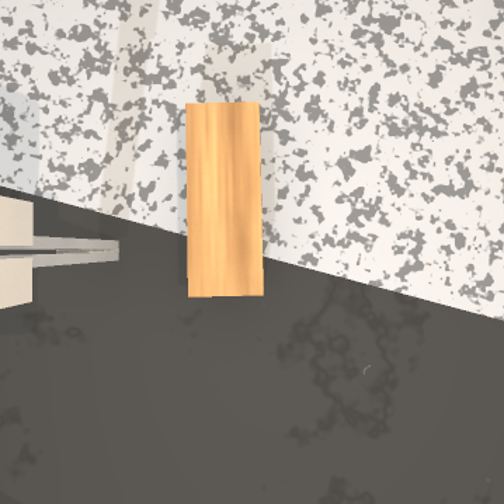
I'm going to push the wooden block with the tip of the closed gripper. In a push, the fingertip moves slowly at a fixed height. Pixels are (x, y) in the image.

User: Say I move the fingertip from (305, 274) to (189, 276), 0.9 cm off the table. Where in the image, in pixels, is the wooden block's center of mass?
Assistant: (226, 201)

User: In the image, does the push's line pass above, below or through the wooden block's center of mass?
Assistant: Below it

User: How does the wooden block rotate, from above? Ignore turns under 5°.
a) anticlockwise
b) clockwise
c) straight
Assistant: b
